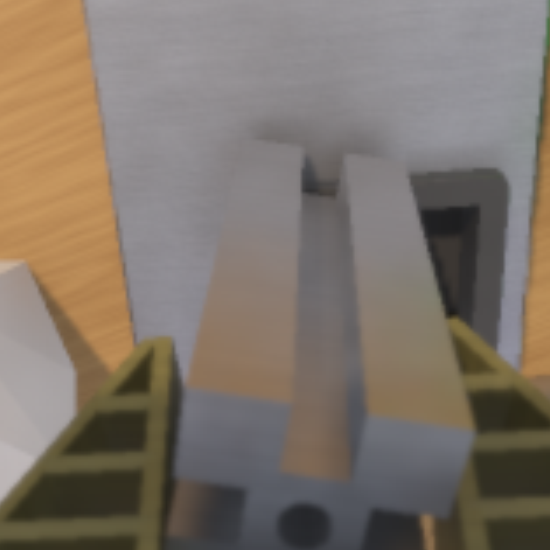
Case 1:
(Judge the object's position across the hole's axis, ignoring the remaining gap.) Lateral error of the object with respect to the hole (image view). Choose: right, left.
Left
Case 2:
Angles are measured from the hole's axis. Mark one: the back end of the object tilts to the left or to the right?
left
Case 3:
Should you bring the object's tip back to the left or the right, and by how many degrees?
The left, 2°
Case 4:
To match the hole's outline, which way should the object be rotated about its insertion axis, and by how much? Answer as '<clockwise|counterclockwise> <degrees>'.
counterclockwise 12
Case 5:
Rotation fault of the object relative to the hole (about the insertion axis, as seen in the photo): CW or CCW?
CW
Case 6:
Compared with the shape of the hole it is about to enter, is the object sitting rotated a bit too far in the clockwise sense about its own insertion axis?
Yes
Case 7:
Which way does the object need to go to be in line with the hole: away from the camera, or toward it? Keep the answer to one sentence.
It needs to go away from the camera.
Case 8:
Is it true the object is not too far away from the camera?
Yes
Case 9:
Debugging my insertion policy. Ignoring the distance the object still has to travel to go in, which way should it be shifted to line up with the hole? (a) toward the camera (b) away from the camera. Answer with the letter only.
b
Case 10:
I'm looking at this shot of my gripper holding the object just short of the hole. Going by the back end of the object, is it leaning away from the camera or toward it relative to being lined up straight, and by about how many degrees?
Toward the camera, 2°
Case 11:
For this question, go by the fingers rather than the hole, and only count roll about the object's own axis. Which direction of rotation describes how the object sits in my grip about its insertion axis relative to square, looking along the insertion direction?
Clockwise
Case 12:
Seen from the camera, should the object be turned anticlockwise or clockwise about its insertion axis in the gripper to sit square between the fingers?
Anticlockwise
